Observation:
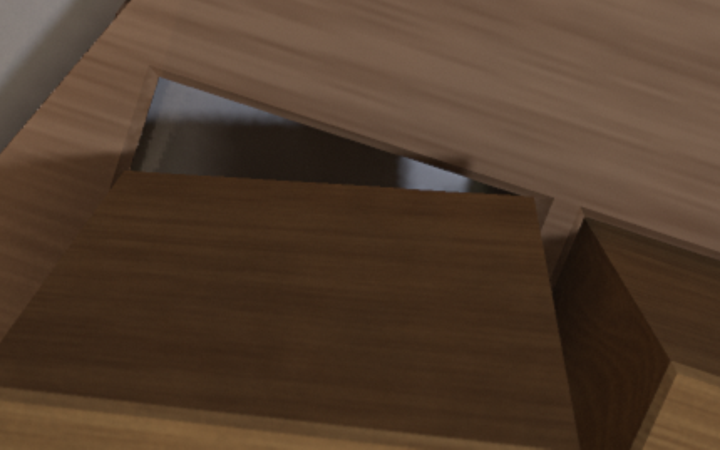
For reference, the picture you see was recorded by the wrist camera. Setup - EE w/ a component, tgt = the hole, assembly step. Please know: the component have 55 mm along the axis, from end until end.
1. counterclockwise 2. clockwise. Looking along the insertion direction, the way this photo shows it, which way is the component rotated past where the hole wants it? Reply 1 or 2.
1
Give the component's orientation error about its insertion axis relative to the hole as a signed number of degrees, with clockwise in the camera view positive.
-19°
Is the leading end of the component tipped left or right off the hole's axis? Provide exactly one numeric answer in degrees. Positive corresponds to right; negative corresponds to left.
7
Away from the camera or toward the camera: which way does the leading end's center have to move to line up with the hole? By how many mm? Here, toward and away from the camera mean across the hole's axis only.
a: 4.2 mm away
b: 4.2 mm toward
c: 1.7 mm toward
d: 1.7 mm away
c
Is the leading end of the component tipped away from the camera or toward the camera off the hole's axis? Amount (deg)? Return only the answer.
Toward, 2 deg
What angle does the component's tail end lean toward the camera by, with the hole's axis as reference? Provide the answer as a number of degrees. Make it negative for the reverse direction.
-2
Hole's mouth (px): (298, 274)
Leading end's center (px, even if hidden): (322, 318)
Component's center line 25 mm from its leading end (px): (299, 424)
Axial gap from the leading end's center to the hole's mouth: 10.4 mm
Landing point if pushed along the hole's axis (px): (321, 284)
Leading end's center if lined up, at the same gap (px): (298, 307)
